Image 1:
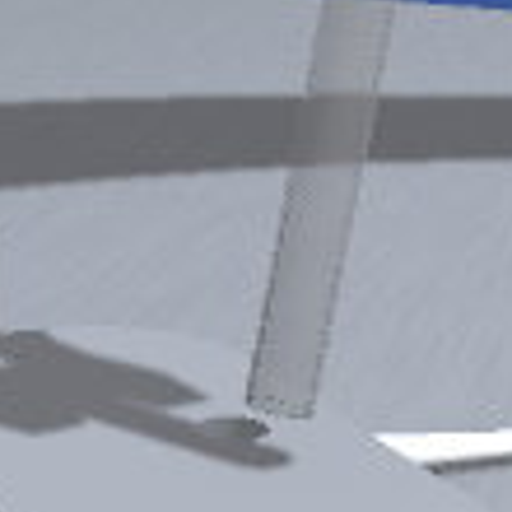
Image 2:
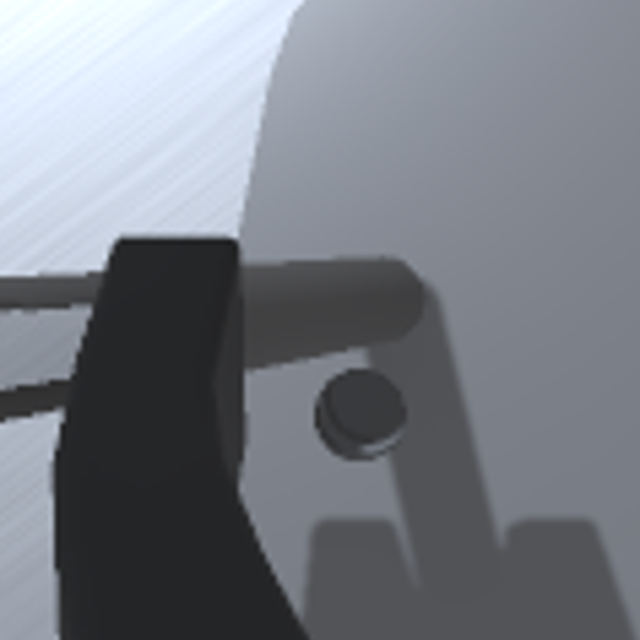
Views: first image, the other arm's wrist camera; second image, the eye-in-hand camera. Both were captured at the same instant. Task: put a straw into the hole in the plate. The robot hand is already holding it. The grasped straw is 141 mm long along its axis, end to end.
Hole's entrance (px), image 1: [233, 428]
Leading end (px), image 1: [279, 408]
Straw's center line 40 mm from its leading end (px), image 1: [356, 19]
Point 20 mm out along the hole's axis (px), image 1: [242, 249]
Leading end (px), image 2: [382, 299]
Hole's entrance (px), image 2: [360, 415]
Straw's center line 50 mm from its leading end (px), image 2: [234, 318]
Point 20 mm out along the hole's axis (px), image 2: [347, 435]
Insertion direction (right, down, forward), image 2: [0.01, 0.12, 0.99]
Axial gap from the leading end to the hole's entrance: 5.7 mm
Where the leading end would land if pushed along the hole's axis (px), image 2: [385, 296]
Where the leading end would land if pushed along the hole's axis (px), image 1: [276, 459]

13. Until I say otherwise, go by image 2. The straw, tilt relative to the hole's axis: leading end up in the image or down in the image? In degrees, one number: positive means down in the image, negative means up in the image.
1

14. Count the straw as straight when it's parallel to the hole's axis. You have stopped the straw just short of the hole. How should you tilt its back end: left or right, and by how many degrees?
Right, 9°

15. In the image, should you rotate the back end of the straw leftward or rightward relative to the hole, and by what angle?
Rightward, 9°

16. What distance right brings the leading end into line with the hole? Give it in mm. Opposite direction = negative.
-2.2

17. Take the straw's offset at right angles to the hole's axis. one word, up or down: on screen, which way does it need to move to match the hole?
down
